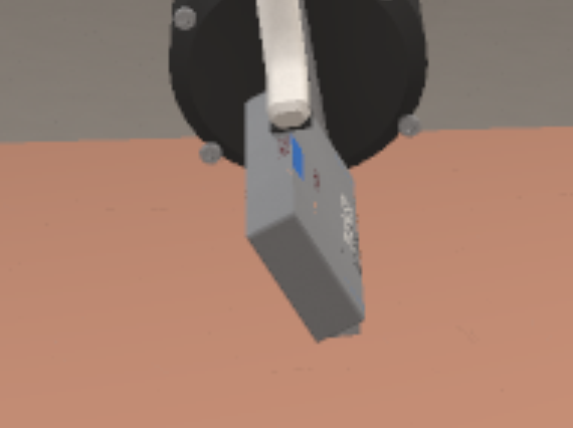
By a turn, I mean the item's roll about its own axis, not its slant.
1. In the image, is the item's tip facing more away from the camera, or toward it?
Toward

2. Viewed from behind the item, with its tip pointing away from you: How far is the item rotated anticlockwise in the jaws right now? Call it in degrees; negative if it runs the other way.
-21

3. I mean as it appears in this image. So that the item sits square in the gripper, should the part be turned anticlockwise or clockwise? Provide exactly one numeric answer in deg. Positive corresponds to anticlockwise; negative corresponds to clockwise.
-21

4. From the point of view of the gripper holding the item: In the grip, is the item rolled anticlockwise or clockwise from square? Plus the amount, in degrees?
Clockwise, 21°
